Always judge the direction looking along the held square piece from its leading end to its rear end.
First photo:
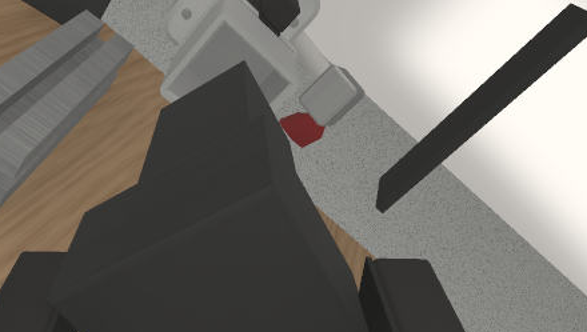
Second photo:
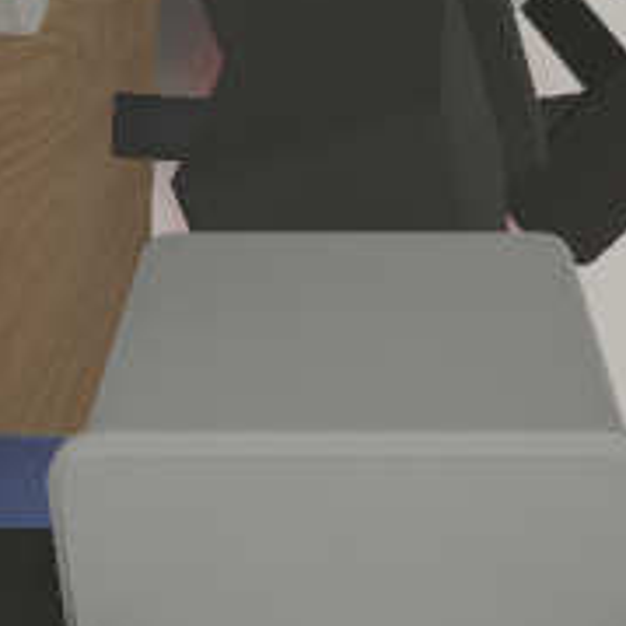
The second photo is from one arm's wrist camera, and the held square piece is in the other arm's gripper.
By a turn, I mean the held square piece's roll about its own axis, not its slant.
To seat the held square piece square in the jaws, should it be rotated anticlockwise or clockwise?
anticlockwise
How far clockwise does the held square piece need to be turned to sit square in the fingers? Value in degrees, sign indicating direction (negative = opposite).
-31
